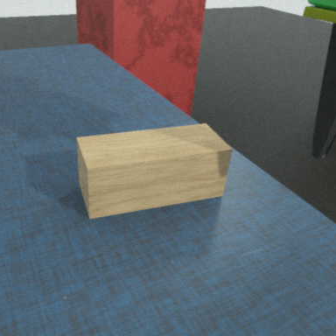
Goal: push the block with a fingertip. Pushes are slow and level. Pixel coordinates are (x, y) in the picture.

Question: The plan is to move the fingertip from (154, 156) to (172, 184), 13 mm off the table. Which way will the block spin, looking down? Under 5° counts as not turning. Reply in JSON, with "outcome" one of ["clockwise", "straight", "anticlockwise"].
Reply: {"outcome": "clockwise"}
